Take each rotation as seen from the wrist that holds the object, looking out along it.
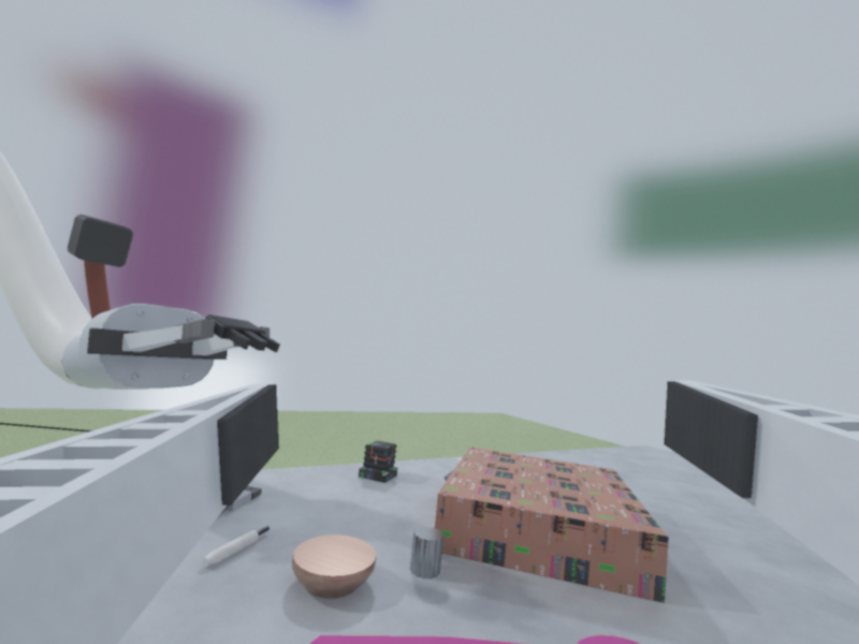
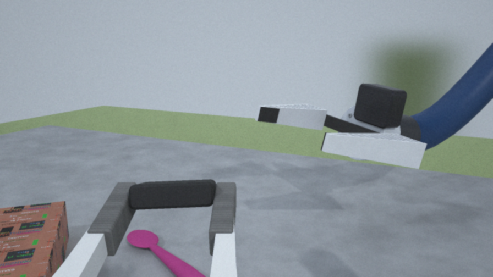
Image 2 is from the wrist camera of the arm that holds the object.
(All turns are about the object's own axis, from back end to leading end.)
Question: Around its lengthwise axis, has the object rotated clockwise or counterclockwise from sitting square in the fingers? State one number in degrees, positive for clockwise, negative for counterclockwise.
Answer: -2.2
